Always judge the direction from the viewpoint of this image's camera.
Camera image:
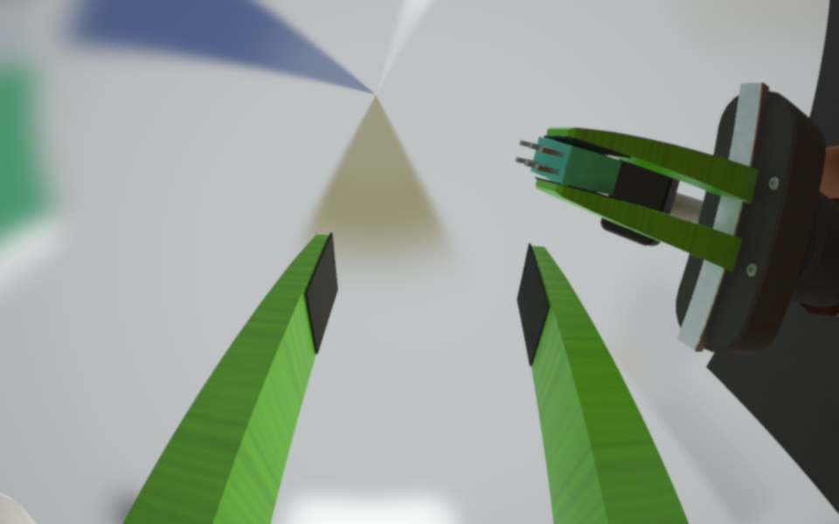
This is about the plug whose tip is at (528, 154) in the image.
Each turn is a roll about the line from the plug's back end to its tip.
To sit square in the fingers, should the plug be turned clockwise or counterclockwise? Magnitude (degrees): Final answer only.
Counterclockwise, 6 degrees
